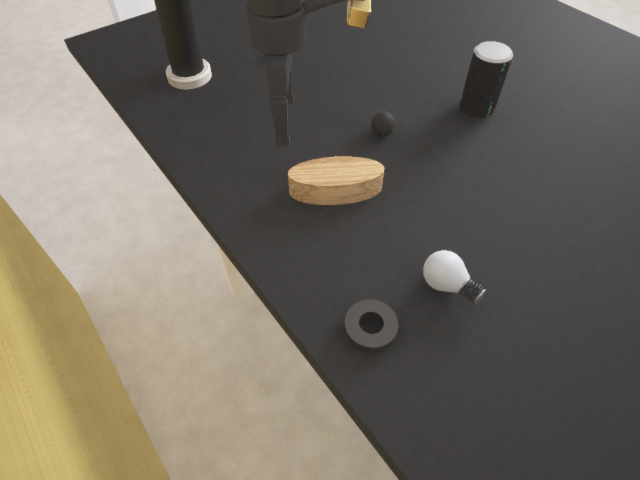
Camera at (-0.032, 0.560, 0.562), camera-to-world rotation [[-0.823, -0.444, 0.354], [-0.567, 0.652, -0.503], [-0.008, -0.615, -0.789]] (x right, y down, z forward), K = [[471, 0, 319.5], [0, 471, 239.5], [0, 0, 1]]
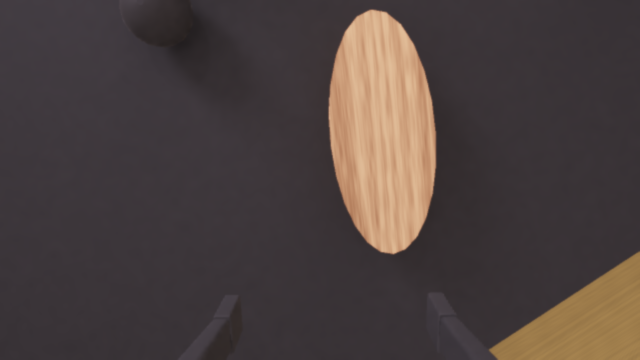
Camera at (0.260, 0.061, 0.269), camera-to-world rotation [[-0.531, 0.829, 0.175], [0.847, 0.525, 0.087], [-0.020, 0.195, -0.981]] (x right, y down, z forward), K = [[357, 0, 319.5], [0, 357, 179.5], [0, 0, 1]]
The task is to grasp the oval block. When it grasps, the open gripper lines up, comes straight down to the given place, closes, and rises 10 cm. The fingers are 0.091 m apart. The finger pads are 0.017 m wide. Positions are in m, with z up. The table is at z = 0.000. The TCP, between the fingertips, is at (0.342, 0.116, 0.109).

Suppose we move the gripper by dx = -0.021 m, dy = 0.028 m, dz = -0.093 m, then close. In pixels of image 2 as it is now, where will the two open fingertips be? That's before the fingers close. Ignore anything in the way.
(317, 240) and (440, 238)

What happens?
It slips out as the fingers close.
